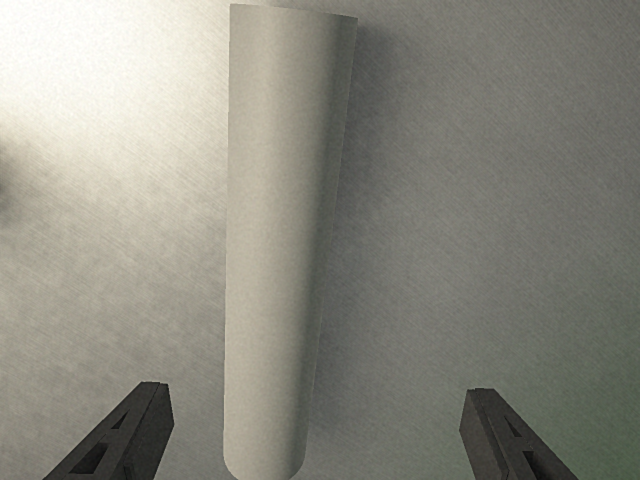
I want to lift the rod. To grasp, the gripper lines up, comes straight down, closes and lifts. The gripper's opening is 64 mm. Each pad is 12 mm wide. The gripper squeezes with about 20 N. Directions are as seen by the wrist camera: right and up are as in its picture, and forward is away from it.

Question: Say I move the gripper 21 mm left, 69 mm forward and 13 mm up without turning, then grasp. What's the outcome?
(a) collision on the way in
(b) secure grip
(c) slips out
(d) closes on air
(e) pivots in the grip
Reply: c

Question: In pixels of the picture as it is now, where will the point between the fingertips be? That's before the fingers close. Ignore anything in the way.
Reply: (262, 302)
